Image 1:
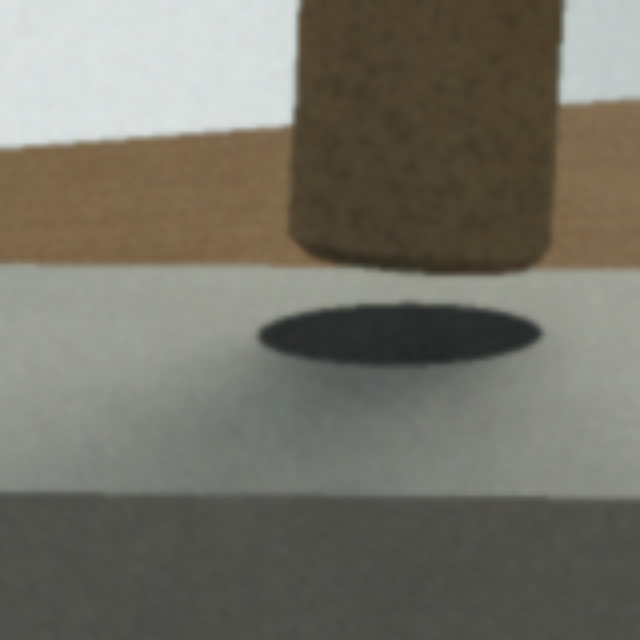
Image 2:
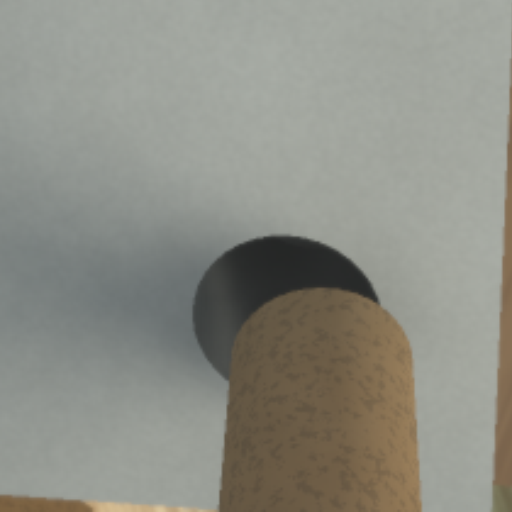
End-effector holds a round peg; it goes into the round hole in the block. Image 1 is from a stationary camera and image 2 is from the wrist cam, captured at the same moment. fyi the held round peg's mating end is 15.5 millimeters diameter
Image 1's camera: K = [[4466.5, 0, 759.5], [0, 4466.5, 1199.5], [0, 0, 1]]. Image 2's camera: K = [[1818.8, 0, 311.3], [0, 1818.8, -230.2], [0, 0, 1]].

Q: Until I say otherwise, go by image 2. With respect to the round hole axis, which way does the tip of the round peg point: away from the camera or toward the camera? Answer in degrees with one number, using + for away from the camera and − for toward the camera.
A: -3
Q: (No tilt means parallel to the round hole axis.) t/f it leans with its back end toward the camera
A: false
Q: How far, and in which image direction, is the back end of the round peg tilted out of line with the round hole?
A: 5° to the right
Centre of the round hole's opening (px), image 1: (400, 333)
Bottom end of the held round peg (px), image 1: (418, 259)
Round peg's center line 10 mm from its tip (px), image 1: (427, 86)
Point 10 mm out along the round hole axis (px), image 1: (395, 161)
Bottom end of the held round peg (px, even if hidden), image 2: (322, 356)
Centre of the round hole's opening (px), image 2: (287, 320)
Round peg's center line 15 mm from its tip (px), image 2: (320, 481)
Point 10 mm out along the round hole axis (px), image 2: (274, 389)
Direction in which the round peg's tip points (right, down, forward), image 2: [0.01, -0.35, 0.94]
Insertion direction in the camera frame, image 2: [0.09, -0.28, 0.96]
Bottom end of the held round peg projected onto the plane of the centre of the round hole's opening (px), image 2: (325, 331)
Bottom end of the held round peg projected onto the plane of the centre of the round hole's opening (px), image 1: (419, 321)
